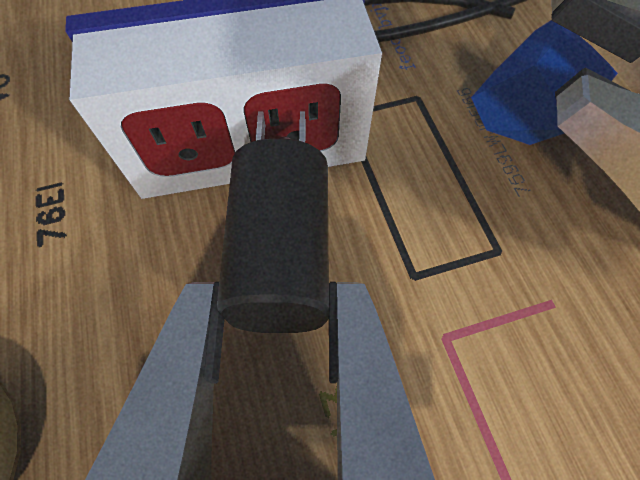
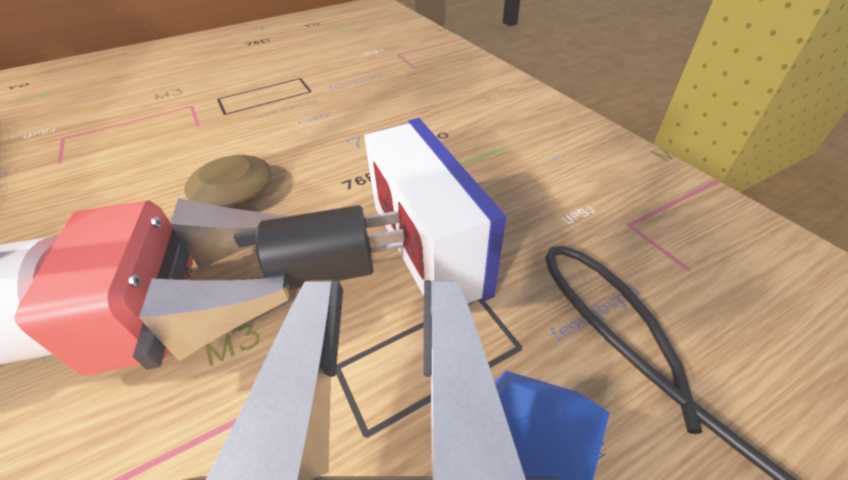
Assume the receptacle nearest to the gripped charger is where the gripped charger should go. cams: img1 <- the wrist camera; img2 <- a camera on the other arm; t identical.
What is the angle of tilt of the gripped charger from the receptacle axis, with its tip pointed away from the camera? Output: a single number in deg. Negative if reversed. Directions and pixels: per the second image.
-8
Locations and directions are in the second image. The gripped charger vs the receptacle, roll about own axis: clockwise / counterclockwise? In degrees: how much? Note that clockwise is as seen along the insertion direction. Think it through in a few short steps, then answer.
Across its tip, its midline runs from (401, 221) to (403, 245)
Matched to the receptacle, that would run from (401, 221) to (403, 245)
So it's rolled about 0°
Final answer: 0°
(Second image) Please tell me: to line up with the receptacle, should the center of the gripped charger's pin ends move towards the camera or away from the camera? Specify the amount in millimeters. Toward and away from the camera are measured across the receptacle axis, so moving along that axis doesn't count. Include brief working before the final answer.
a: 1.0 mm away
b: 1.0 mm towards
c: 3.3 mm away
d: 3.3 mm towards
The second image: tip at (402, 233), receptacle at (410, 240)
The first image: tip at (283, 128), receptacle at (294, 125)
Let g be the gap along the axis, d the offset away from the second image's camera, and s the offset downward in the second image
s ≈ -4.4 mm
In the second image it looks 2.6 mm out along the axis: 0.97 g + 0.23 d = 2.6
In the first image it looks -3.6 mm across the axis (right is positive): -0.76 d + 0.65 s = -3.6
Solving: g = 2.4 mm, d = 1.0 mm
Final answer: b
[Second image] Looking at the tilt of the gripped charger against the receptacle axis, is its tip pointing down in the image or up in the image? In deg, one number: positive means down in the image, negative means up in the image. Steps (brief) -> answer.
Tip at (402, 233)
50 mm back along its center line: (294, 252)
If it were straight, that would be at (296, 268)
The difference has a component of 16.3 px up in the image
At about 2.23 px/mm, that's 16.3 / 2.23 = 7.3 mm
Its tail end leans asin(7.3 / 50) = 8° that way, so its tip points down in the image
Final answer: 8
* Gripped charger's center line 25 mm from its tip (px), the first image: (280, 195)
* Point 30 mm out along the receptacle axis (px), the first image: (312, 202)
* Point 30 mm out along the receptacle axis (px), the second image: (349, 261)
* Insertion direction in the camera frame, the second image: [0.91, -0.31, 0.26]
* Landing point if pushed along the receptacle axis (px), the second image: (407, 232)
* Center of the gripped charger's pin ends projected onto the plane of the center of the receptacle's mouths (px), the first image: (282, 122)
